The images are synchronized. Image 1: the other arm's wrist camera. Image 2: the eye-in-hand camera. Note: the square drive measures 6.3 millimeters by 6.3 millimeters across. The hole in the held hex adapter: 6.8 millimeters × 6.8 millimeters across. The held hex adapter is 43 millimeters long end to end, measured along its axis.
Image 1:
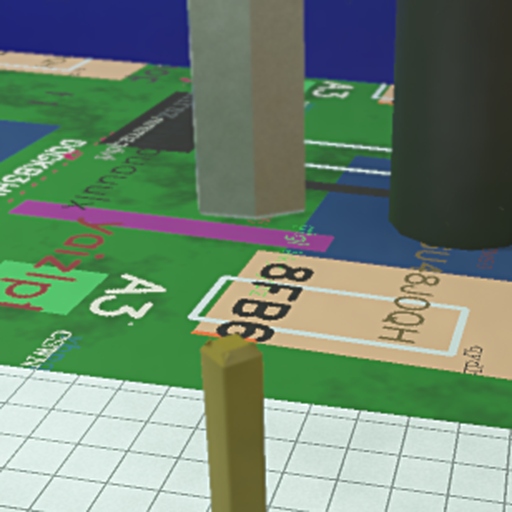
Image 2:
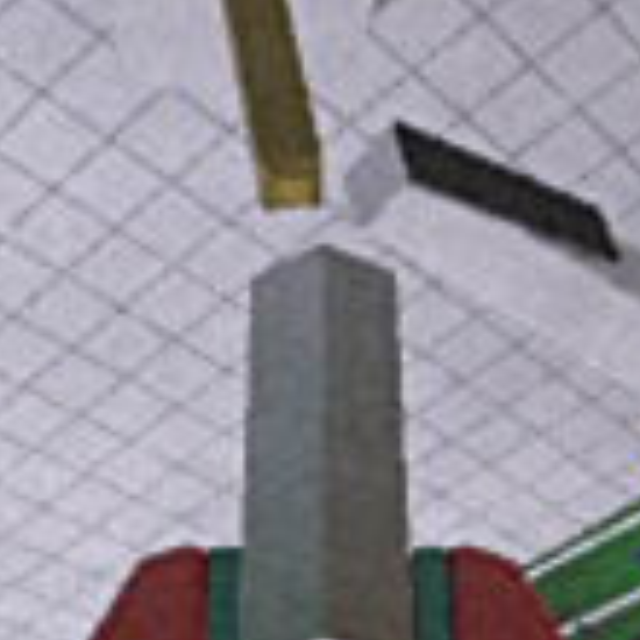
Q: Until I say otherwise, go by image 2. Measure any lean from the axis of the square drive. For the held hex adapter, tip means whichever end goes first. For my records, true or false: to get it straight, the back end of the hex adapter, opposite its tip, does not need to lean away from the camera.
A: False
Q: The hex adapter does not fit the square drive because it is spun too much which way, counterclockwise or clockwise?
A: clockwise
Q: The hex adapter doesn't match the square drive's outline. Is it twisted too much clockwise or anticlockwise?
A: clockwise
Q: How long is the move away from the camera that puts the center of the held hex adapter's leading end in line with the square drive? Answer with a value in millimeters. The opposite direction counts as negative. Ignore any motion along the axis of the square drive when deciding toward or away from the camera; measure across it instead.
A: 4
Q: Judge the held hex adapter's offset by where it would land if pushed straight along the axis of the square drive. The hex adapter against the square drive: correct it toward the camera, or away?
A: away
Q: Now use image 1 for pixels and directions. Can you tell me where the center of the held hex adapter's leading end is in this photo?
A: [250, 207]
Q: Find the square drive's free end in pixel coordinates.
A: [231, 342]
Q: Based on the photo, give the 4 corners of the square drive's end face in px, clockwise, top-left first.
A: [204, 339], [237, 329], [257, 344], [224, 355]
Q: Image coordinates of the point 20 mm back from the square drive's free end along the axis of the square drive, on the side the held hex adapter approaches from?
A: [224, 199]
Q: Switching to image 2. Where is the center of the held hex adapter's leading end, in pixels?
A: [325, 305]
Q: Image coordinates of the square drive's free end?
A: [294, 194]
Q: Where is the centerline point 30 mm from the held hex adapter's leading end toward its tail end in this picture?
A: [327, 564]
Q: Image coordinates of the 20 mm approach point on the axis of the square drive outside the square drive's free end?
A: [327, 348]
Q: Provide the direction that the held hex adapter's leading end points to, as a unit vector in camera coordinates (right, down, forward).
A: [0.00, -0.80, 0.60]
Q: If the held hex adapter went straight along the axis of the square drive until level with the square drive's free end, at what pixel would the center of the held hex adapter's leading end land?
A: [294, 165]
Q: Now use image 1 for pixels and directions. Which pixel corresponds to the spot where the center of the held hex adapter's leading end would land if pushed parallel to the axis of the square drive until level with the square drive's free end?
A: [254, 335]
